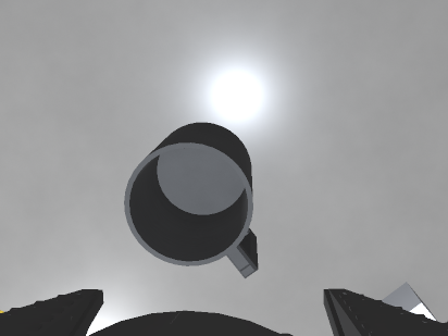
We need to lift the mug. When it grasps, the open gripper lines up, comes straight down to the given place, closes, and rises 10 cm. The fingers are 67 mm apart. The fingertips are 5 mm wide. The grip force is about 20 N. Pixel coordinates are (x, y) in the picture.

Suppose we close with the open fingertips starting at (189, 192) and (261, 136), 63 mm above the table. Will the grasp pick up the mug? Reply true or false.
true
